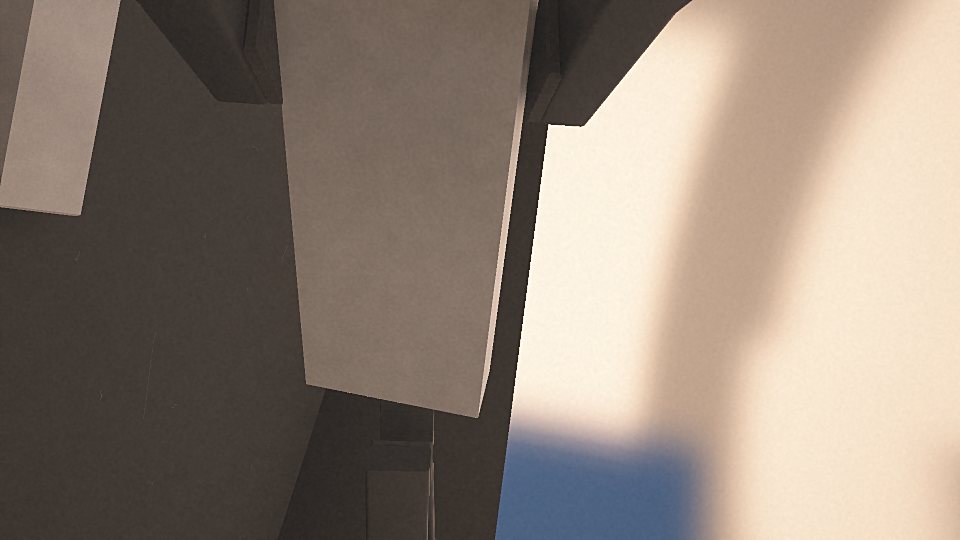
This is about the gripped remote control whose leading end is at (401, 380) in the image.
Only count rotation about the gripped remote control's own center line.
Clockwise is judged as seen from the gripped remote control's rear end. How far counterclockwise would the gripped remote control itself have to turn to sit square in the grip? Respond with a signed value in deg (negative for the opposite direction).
15.8
